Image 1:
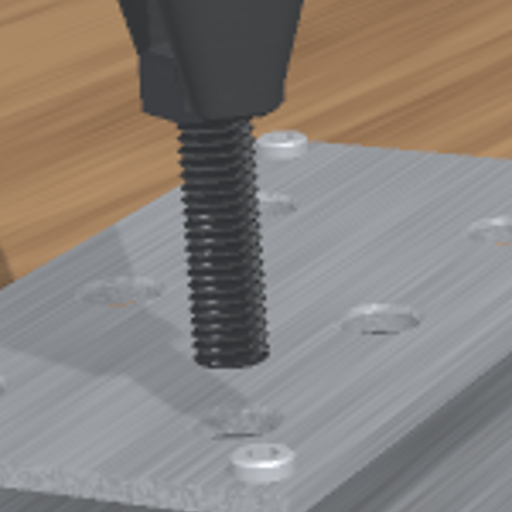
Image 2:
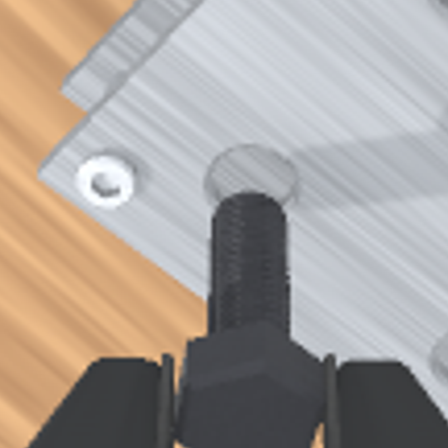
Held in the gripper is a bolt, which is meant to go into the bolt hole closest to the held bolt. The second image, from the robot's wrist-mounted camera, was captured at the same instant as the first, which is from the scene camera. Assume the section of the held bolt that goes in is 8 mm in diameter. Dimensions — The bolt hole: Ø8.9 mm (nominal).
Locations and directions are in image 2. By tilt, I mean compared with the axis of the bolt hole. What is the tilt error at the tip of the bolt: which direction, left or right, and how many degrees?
Left, 2°
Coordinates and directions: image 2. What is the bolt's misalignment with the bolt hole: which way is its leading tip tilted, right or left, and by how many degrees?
Left, 2 degrees
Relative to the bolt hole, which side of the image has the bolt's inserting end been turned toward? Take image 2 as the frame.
Left
